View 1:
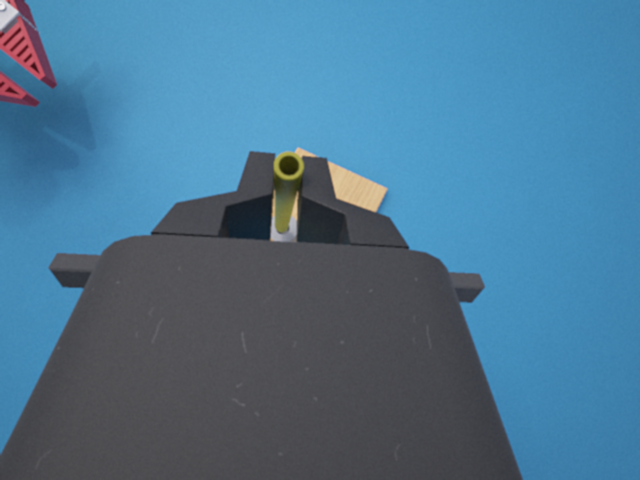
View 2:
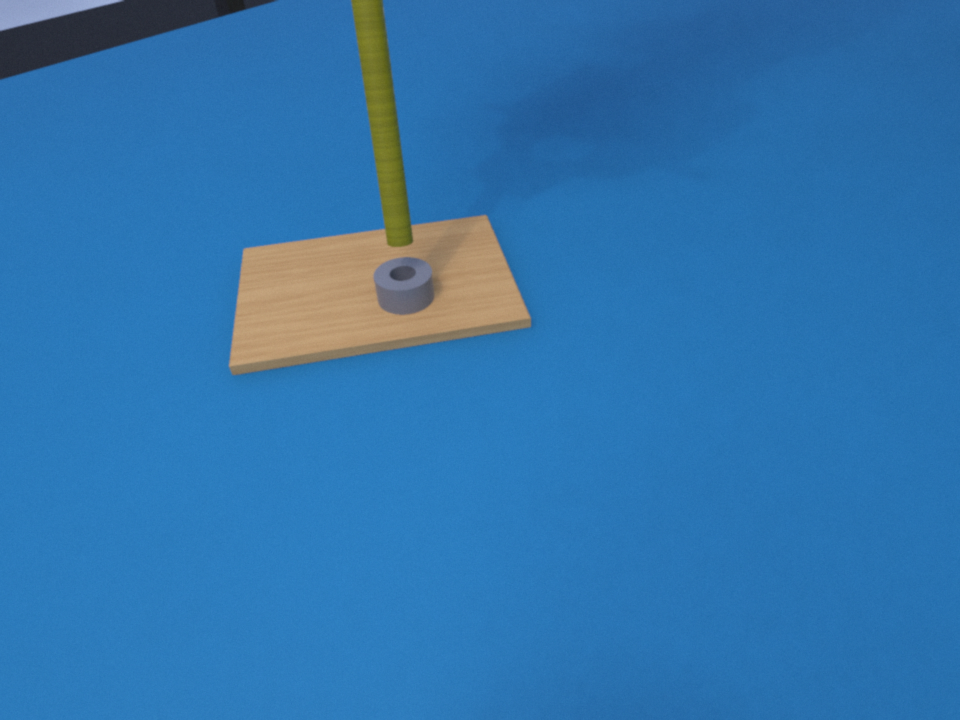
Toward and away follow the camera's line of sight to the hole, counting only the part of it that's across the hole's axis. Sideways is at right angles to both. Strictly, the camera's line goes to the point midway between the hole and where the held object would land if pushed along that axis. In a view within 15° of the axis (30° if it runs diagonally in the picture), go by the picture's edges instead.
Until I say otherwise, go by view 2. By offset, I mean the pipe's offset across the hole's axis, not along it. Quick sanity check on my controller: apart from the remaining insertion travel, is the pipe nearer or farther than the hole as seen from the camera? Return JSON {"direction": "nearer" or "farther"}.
{"direction": "farther"}
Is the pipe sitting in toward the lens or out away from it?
out
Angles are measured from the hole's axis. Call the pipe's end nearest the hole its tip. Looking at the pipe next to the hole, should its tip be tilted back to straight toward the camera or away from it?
Its tip should be tilted back away from the camera.
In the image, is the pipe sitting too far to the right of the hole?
Yes
